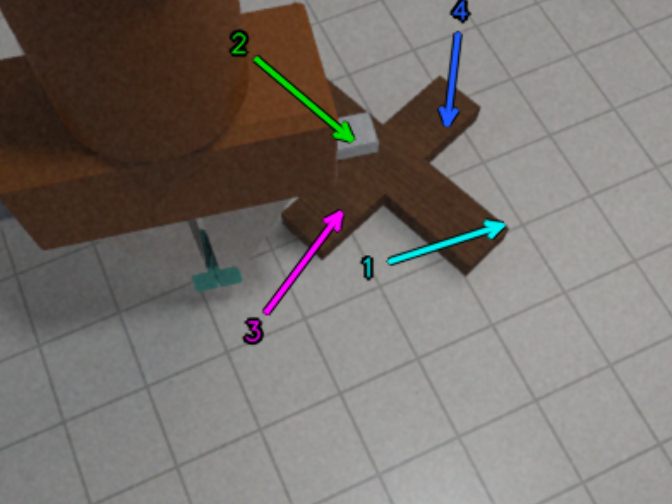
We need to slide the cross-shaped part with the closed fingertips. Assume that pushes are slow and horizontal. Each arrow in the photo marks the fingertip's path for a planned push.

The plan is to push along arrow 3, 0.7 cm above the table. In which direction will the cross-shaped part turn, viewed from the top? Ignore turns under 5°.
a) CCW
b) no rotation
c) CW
b
